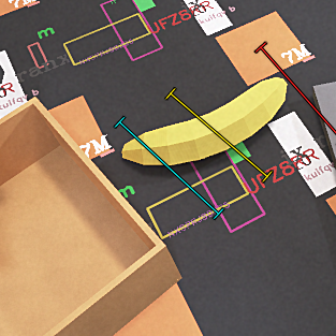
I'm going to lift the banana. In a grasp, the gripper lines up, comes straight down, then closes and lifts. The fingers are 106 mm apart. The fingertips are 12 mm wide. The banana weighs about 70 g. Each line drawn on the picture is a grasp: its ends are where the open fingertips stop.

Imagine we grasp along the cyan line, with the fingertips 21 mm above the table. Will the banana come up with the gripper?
No
